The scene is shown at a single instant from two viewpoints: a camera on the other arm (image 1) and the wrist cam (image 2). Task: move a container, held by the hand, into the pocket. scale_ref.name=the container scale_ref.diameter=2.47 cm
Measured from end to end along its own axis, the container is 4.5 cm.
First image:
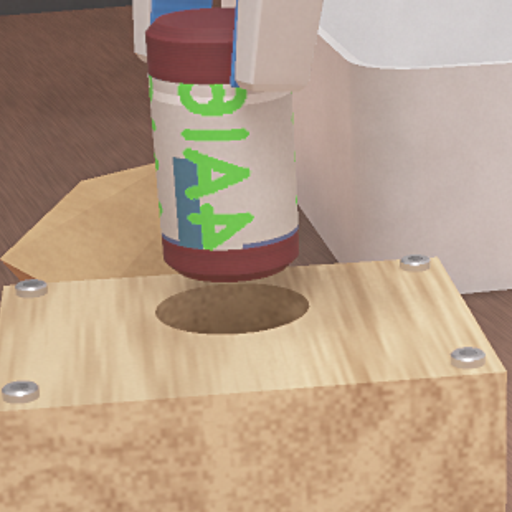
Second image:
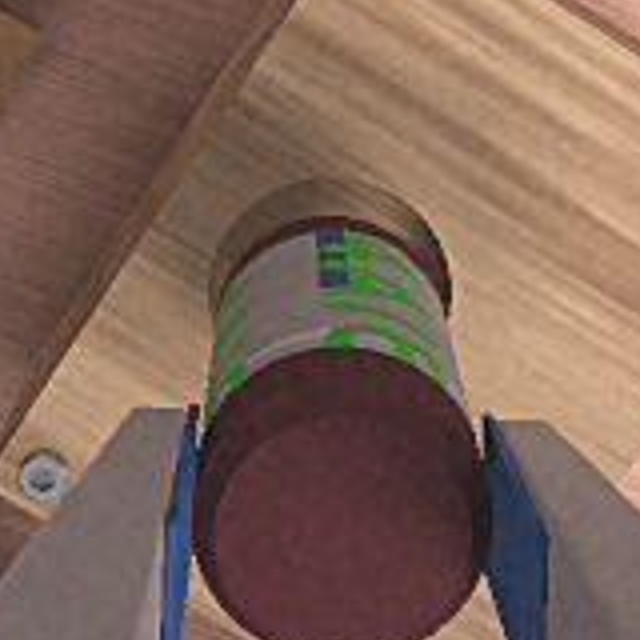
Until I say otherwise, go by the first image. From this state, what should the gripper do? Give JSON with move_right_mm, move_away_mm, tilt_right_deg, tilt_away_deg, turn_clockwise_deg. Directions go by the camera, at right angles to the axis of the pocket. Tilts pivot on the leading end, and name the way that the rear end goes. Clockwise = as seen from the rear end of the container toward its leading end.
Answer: {"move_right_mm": -0.4, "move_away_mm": -0.7, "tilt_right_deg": 0, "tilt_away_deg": 0, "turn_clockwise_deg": 0}
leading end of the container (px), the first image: (232, 264)
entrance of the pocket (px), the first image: (232, 307)
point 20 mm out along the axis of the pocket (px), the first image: (226, 202)
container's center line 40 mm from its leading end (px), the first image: (218, 44)
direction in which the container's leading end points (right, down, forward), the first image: [0.01, 0.91, 0.41]
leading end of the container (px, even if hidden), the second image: (329, 316)
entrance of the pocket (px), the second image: (329, 294)
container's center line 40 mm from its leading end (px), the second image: (340, 508)
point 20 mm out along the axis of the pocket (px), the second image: (335, 369)
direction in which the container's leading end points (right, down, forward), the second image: [0.01, -0.16, 0.99]
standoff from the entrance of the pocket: 8 mm
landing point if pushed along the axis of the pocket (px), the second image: (327, 288)
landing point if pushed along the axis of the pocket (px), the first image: (235, 306)
